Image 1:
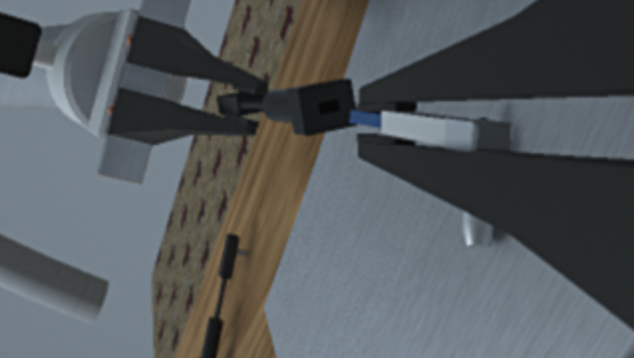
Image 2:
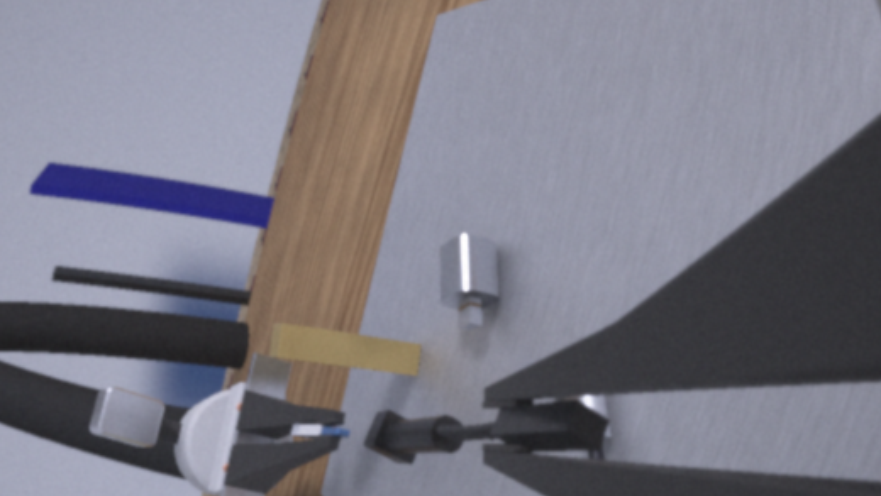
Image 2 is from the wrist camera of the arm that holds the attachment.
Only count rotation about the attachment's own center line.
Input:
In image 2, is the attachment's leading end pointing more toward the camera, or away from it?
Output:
away

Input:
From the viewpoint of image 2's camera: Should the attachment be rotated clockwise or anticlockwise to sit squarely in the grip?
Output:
anticlockwise

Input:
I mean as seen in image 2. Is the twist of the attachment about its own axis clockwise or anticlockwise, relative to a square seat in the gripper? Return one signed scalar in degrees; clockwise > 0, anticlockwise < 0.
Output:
25

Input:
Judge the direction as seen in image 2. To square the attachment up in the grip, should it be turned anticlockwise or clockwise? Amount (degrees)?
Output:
25° anticlockwise
